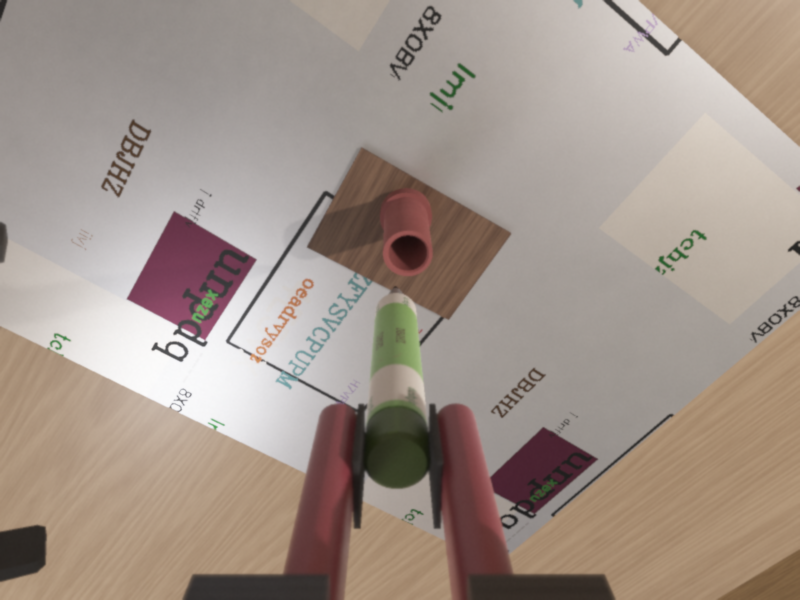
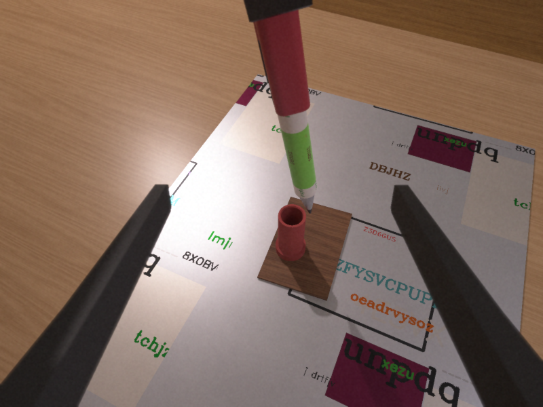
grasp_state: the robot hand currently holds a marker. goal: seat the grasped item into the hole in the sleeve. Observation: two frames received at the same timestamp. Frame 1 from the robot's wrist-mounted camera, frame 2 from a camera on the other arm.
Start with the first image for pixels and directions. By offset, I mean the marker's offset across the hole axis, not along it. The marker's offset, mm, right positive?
-5.3 mm
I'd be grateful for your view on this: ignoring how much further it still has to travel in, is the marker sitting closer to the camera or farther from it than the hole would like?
farther
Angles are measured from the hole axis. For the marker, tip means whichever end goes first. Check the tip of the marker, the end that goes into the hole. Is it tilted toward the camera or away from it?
Away from it
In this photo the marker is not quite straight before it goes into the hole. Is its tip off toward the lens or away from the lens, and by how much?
Away from the lens, 10°
